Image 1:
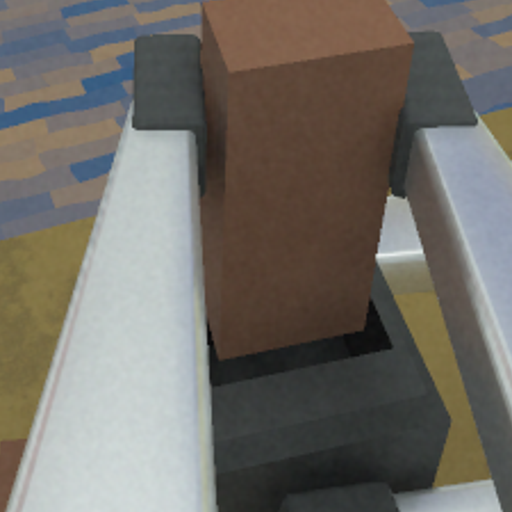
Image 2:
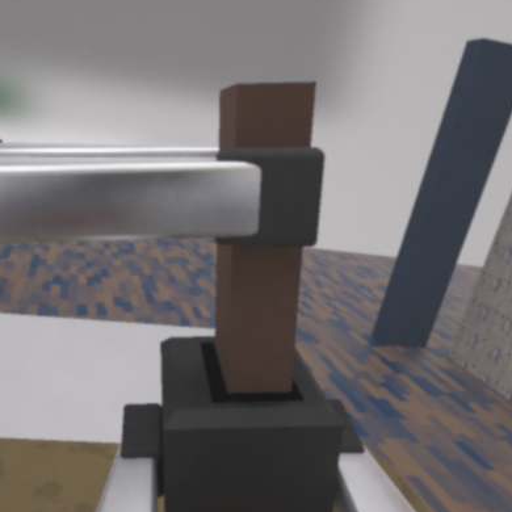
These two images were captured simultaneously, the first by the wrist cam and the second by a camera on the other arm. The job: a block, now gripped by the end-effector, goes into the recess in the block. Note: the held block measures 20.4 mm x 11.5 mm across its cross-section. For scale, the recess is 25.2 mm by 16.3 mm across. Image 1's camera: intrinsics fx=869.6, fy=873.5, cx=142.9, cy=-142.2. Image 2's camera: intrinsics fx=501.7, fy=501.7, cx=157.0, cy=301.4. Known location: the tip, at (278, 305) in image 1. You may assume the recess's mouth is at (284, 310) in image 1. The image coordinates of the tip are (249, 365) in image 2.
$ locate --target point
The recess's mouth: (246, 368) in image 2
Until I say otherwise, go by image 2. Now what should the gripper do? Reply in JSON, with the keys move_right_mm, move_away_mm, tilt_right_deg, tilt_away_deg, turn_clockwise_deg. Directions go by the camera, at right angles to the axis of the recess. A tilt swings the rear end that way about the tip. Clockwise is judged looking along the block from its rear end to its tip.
{"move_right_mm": -0.6, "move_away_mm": -0.7, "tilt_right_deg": 0, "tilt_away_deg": 0, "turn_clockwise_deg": 0}
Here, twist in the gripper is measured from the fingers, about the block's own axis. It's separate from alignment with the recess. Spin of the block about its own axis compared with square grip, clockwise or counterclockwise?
counterclockwise
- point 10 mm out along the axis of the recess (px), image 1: (288, 264)
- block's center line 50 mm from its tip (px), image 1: (303, 31)
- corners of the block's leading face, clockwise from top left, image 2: (214, 344), (267, 343), (291, 391), (227, 393)
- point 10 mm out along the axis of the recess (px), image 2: (248, 321)
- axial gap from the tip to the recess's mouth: 0 mm
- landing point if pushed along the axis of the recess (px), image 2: (249, 366)
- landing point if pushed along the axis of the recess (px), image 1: (278, 306)
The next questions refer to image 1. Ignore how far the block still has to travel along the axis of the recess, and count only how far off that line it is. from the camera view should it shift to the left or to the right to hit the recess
to the right
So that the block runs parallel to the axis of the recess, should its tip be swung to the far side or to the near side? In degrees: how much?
0°
